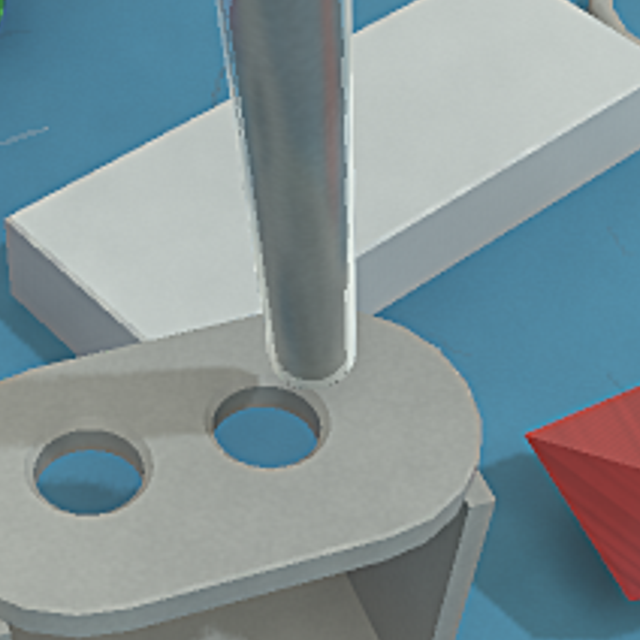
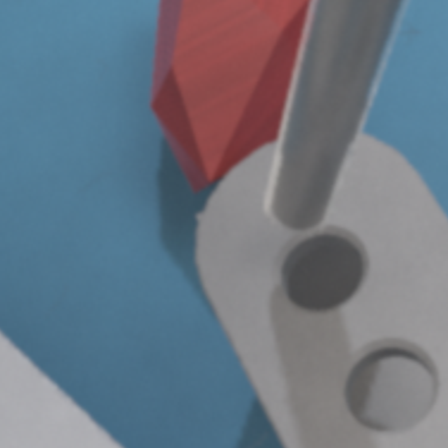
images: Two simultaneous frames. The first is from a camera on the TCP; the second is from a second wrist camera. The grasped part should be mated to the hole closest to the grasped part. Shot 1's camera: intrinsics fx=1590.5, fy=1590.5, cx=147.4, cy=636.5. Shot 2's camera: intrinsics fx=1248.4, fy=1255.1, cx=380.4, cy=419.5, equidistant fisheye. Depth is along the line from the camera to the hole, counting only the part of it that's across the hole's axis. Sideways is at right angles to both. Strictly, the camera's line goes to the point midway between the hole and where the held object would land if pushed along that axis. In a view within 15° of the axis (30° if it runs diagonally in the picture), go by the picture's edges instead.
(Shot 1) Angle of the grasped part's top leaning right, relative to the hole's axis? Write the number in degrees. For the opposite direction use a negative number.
-5

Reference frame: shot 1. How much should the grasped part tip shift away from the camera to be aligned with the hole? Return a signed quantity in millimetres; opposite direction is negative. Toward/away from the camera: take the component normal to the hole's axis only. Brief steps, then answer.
Shot 1: tip at [312, 352], hole at [267, 420]
Shot 2: tip at [297, 208], hole at [320, 268]
Let g be the gap along the axis, d the offset away from shot 1's camera, and s the offset to the right in shot 1
s ≈ 3.7 mm
In shot 1 it looks 6.9 mm out along the axis: 0.67 g + 0.74 d - 0.01 s = 6.9
In shot 2 it looks 1.0 mm across the axis (right is positive): -0.91 d + 0.41 s = 1.0
Solving: g = 9.7 mm, d = 0.6 mm
Answer: -0.6

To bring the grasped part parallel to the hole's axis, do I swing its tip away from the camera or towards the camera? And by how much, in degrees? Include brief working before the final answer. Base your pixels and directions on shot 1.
If it were straight, the grasped part would be seen about 45° from end-on
It's seen about 24° from end-on
Its top leans 45 - 24 = 21° towards the camera, so its tip points away from the camera
Answer: Towards, 21 degrees
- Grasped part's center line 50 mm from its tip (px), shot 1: [287, 52]
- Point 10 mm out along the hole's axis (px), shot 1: [274, 351]
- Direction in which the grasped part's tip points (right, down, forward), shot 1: [0.13, 0.24, 0.96]
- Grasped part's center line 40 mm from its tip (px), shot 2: [347, 39]
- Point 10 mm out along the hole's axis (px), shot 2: [301, 233]
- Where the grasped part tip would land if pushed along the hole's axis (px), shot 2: [315, 244]
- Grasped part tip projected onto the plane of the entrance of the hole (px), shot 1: [303, 419]

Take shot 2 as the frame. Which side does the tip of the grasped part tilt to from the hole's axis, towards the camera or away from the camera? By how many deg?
Away, 14 degrees

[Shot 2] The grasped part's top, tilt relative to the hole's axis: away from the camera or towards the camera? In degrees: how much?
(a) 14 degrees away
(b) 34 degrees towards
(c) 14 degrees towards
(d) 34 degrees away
c
